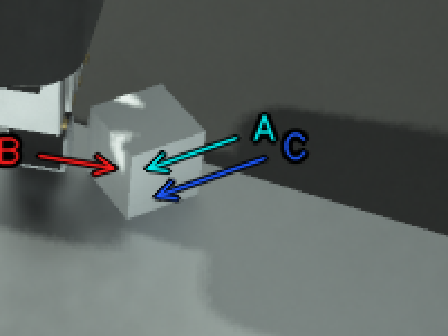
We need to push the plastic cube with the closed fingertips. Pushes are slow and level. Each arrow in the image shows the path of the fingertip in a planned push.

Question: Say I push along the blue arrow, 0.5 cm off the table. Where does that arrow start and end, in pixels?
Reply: From [264, 158] to [157, 196]

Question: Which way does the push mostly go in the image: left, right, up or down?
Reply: left

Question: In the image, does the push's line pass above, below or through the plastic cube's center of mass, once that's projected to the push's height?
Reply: Below it

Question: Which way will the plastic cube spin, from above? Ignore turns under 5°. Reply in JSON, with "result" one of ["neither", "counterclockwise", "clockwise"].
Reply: {"result": "clockwise"}
